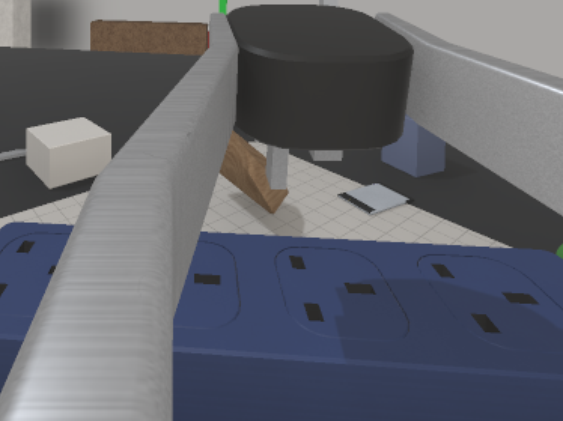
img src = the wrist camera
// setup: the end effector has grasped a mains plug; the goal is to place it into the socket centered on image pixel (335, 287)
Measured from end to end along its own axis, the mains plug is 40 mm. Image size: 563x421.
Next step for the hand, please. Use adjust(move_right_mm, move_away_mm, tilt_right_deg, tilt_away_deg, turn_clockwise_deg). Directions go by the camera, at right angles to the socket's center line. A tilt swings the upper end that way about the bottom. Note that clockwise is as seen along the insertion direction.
adjust(11.1, 14.0, -3, 11, 4)
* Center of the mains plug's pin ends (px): (299, 158)
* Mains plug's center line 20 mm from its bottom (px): (304, 94)
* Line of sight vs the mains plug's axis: 57°
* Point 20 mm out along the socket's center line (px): (336, 224)
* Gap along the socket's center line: 0.0452 m
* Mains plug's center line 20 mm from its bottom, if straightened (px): (300, 89)
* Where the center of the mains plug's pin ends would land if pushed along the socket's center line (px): (296, 309)
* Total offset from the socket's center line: 0.0179 m
